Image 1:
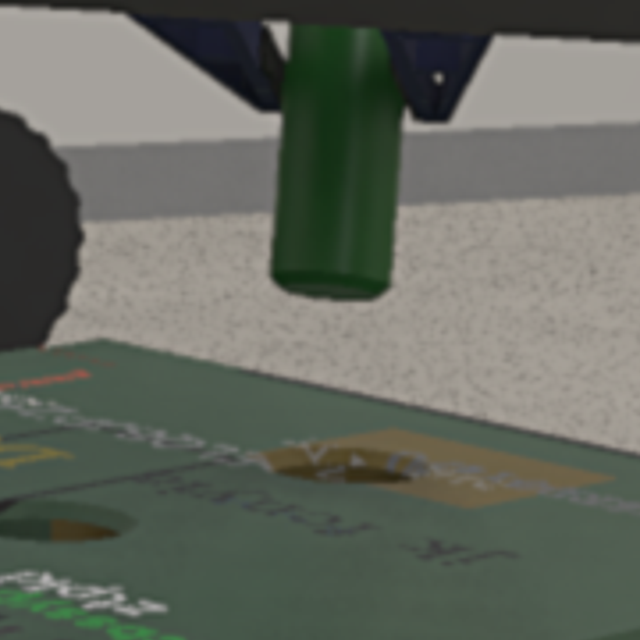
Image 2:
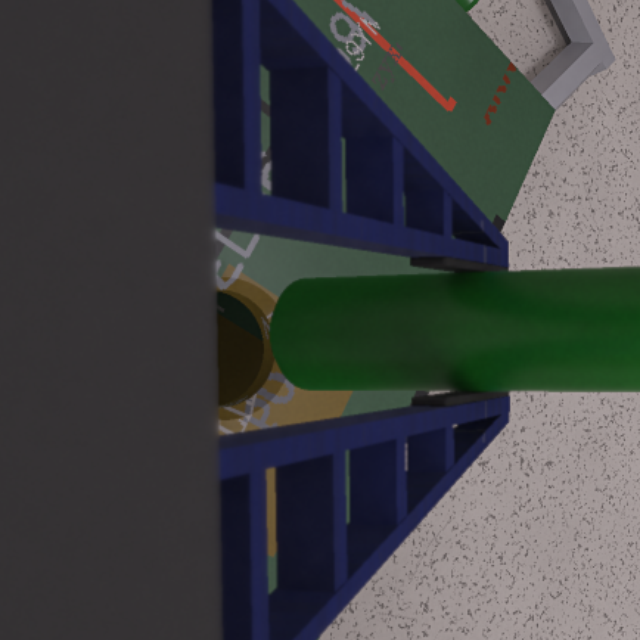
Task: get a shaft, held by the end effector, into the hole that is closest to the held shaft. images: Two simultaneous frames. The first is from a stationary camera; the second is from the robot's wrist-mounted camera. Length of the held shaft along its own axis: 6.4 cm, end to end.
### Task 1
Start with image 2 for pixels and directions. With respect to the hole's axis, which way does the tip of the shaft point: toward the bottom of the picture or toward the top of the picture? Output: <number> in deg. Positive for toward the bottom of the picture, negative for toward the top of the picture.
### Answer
+1
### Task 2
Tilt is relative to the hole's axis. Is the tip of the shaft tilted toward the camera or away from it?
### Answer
toward
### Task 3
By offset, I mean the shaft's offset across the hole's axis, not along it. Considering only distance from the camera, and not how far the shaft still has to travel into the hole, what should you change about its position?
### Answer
Move it farther from the camera
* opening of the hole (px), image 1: (343, 465)
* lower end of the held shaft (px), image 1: (329, 293)
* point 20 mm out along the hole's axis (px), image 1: (348, 302)
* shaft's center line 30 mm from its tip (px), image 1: (347, 54)
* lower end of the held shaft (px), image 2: (300, 334)
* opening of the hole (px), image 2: (227, 348)
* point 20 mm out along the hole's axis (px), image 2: (304, 350)
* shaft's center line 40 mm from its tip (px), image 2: (569, 330)
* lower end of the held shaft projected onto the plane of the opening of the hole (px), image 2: (218, 334)
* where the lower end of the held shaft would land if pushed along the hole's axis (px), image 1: (324, 465)
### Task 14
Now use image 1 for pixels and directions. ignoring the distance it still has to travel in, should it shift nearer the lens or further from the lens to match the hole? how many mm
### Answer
further from the lens, 0.9 mm
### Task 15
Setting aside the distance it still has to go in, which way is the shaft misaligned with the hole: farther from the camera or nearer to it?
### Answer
Nearer
